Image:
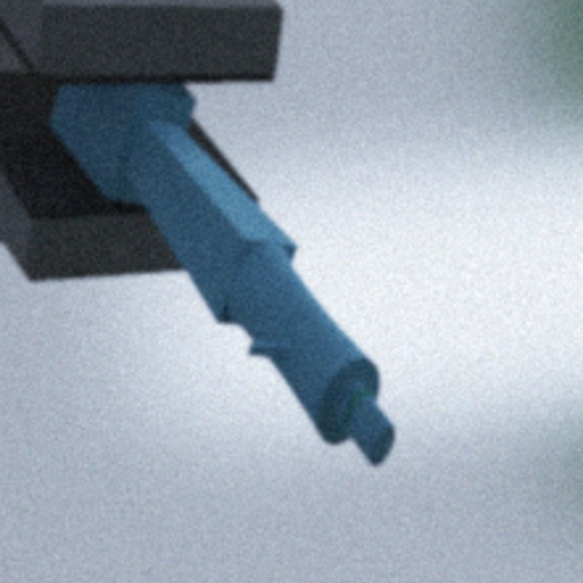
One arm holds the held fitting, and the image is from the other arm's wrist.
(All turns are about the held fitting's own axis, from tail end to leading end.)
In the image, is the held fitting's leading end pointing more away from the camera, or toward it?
Toward
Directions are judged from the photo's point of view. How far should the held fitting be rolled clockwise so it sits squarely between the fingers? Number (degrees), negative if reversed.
-12
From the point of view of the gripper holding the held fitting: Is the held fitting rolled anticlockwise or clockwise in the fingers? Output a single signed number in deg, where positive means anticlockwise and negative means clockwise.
12
